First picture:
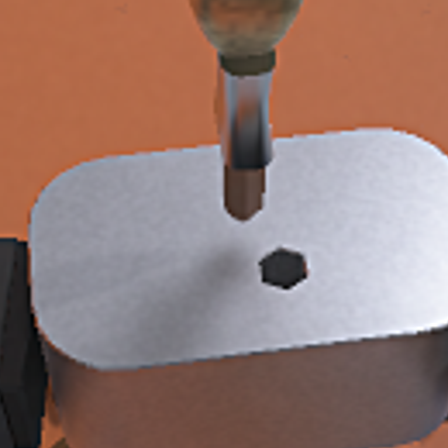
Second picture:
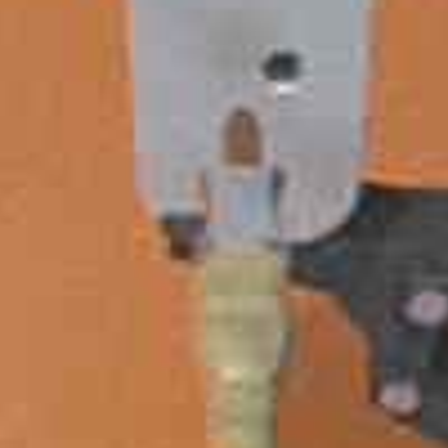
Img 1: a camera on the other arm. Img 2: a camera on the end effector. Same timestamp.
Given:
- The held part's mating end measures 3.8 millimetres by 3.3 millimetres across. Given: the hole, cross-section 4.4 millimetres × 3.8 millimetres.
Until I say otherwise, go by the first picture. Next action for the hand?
Shift the held part 3.5 mm right and 3.6 mm toward the camera. Then guide it straight in.
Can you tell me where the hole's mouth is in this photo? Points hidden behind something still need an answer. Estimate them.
[282, 268]
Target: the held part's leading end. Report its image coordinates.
[243, 215]
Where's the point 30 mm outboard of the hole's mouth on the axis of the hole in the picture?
[293, 3]
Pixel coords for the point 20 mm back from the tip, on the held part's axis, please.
[242, 48]
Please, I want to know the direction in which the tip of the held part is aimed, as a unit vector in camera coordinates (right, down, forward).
[-0.01, 0.57, 0.82]
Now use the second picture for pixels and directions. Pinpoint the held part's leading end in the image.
[241, 111]
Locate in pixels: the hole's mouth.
[283, 70]
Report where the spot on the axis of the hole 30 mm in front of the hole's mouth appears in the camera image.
[284, 277]
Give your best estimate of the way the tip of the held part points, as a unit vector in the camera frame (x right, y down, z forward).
[0.00, -0.79, 0.62]
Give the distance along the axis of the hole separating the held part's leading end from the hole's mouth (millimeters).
2.6 mm
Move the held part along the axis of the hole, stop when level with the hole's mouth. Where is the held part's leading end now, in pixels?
[241, 94]
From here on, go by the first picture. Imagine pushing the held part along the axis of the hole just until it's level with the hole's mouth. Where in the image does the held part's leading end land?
[243, 234]
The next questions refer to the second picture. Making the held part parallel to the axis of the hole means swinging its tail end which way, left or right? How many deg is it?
Left, 1°
